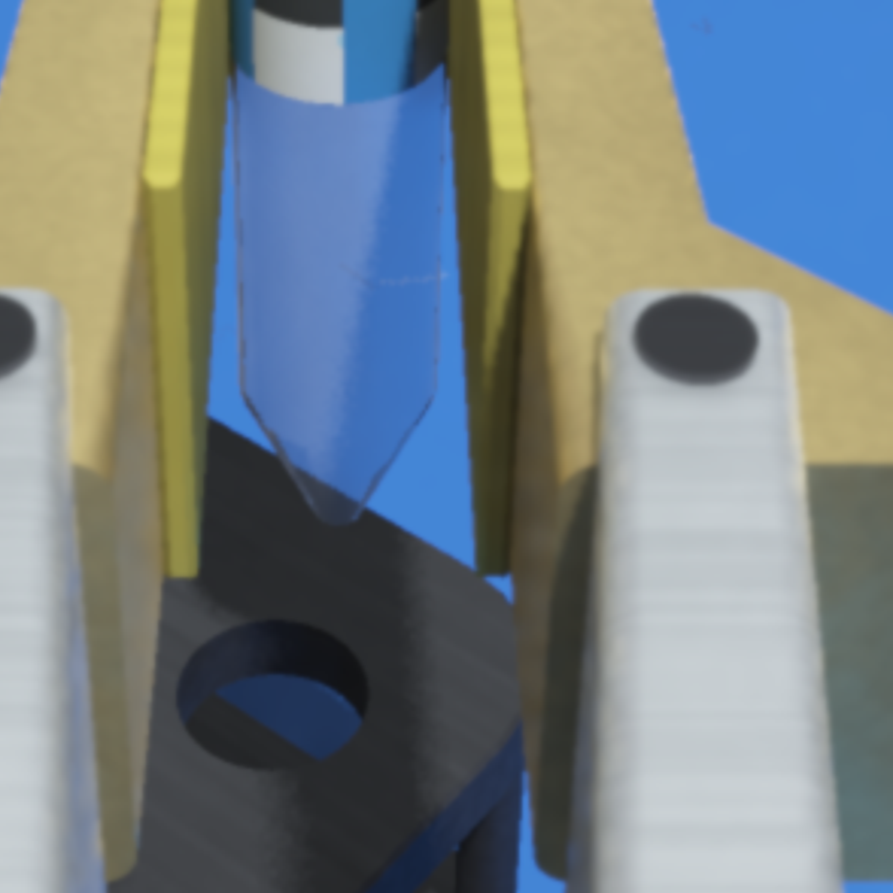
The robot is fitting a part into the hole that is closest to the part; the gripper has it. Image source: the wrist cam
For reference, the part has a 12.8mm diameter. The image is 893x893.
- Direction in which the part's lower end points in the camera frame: [-0.01, 0.83, 0.56]

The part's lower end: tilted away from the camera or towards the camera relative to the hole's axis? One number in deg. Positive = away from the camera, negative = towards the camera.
0
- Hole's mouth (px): (272, 692)
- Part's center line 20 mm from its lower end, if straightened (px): (338, 277)
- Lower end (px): (337, 507)
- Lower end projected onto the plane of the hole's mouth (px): (337, 725)

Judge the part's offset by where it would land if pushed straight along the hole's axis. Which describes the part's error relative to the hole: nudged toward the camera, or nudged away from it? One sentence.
It's nudged toward the camera.

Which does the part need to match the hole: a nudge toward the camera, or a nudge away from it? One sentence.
It needs a nudge away from the camera.
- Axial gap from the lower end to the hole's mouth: 21.6 mm
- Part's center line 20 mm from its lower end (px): (338, 277)
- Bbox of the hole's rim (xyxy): [176, 619, 368, 770]
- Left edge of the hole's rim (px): (176, 694)

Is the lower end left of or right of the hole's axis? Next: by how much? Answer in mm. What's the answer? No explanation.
4.7 mm right
